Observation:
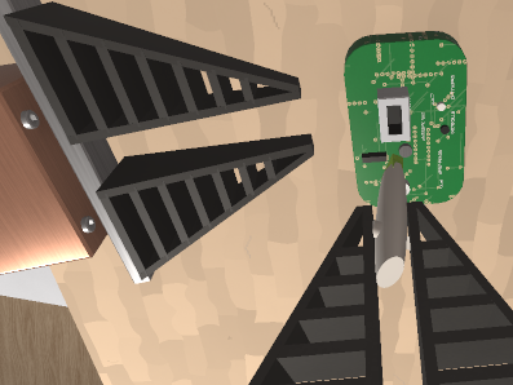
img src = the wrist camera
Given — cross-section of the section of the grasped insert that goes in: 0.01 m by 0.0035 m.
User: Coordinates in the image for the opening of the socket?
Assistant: (394, 120)
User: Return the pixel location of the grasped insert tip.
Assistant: (392, 161)
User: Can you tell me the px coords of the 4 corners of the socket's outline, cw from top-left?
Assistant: (387, 106), (400, 105), (402, 133), (389, 134)
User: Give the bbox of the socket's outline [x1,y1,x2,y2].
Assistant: [387, 105, 402, 134]
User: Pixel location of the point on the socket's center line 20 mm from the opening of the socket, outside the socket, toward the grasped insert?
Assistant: (398, 146)
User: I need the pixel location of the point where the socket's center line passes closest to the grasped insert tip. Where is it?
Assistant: (398, 151)
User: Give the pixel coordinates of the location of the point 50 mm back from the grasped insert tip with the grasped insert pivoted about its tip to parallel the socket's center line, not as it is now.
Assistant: (402, 267)
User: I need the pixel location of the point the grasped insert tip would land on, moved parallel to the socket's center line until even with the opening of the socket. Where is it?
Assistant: (388, 129)
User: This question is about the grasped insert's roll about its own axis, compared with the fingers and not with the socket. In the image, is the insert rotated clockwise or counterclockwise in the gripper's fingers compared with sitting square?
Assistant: clockwise
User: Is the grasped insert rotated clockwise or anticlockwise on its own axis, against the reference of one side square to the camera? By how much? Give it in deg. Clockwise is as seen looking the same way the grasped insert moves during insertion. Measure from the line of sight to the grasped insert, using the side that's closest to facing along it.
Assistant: clockwise, 22°
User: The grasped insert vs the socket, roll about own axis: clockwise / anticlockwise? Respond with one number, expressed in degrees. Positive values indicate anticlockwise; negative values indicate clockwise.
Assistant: -26
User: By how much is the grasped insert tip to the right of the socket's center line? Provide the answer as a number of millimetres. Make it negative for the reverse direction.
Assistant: -2.6
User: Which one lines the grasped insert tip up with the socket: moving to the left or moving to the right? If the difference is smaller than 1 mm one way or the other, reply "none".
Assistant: right
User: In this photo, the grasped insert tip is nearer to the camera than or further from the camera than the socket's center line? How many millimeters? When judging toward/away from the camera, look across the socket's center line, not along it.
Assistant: further, 3.4 mm
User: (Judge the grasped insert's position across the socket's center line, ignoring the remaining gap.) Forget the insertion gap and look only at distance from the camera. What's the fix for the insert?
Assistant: Move it toward the camera.
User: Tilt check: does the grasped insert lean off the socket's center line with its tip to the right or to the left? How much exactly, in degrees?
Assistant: right, 3°
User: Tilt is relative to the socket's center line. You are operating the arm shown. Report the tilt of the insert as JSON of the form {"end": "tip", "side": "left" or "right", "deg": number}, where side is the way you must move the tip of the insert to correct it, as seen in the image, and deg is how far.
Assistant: {"end": "tip", "side": "left", "deg": 3}
